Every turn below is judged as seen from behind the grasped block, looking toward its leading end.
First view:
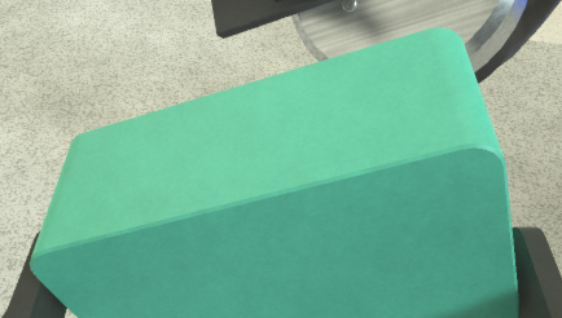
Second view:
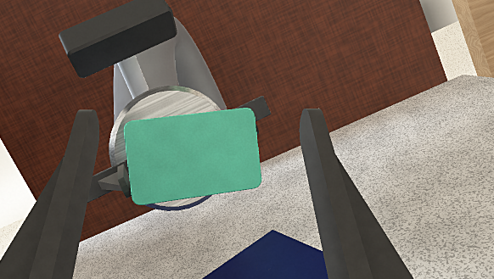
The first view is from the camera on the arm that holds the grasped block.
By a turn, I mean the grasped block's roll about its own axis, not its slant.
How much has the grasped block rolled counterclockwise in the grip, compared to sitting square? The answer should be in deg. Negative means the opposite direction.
+18
